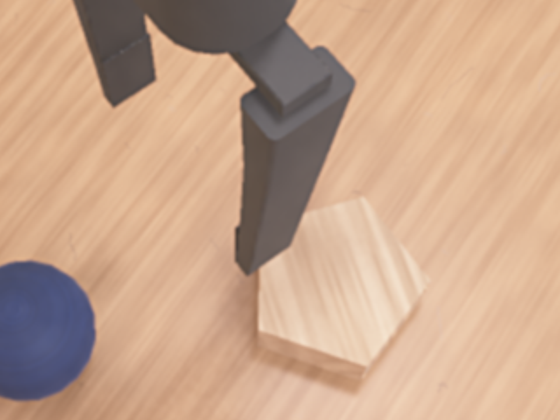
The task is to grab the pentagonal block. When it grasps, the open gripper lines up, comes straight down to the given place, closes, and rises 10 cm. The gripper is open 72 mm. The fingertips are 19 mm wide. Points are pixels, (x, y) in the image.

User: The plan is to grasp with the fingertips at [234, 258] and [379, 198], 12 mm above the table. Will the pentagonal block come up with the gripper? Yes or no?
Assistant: Yes
